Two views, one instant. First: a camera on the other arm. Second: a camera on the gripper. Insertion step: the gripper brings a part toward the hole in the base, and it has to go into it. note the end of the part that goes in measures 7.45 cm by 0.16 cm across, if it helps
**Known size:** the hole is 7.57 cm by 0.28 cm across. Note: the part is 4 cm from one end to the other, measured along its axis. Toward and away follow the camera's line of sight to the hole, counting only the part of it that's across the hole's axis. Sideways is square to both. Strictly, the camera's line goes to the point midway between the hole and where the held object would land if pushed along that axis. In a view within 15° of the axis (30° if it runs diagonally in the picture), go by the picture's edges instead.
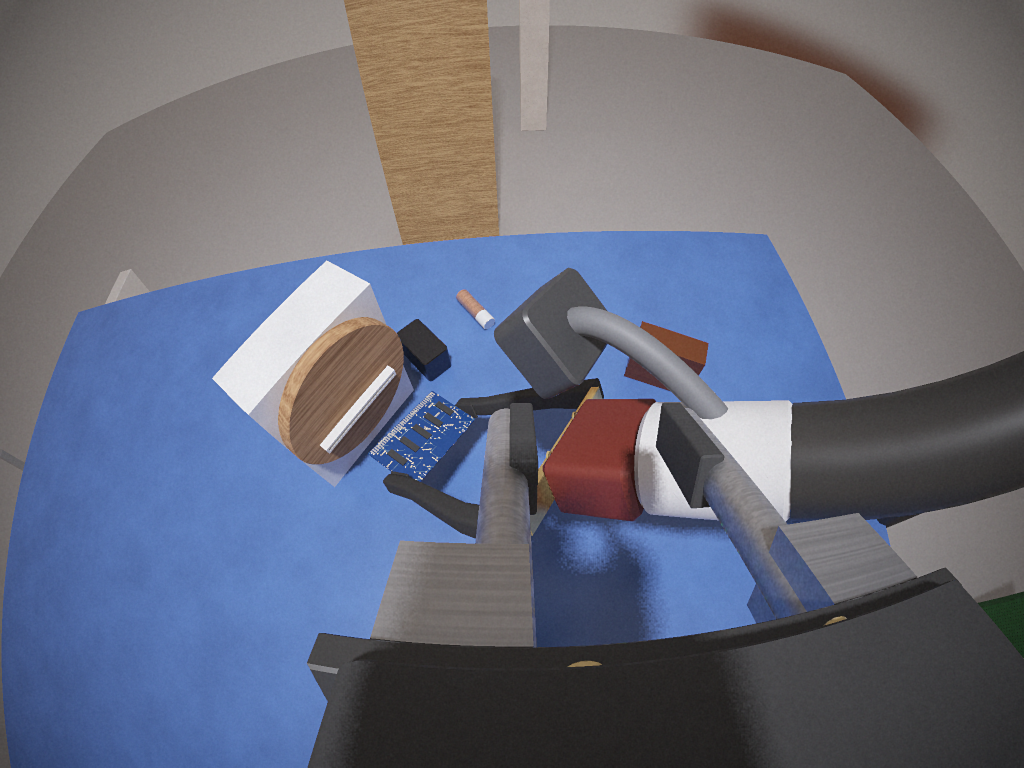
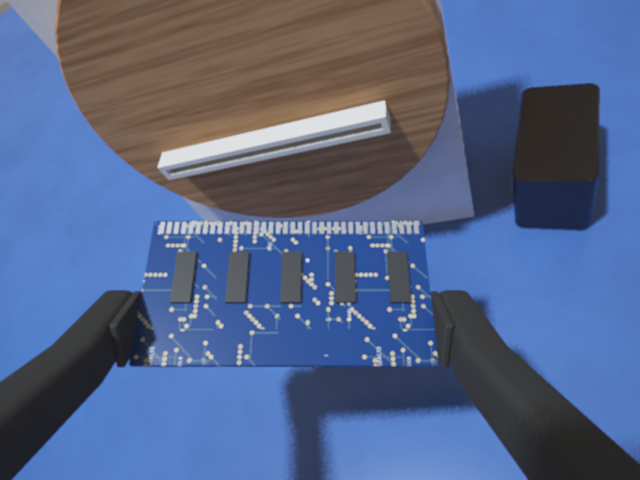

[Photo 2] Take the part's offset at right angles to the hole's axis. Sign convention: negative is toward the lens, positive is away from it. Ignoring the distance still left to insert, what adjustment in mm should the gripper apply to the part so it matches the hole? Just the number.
6
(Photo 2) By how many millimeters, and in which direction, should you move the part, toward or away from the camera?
6 mm away from the camera
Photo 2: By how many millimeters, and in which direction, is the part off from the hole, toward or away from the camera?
6 mm toward the camera
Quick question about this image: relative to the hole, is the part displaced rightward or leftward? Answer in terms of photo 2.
It's displaced rightward.
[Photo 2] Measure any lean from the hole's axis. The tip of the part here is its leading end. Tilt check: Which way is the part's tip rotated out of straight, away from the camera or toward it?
The tip is rotated 6° toward the camera.
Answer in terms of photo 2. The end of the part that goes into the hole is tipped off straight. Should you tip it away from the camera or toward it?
away
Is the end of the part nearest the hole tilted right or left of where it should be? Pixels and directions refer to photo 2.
left
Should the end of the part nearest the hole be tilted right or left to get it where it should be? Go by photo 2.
right
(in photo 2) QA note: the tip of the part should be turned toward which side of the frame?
Right
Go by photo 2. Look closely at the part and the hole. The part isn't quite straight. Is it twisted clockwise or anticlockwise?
clockwise
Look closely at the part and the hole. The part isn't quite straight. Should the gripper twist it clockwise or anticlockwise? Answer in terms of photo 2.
anticlockwise
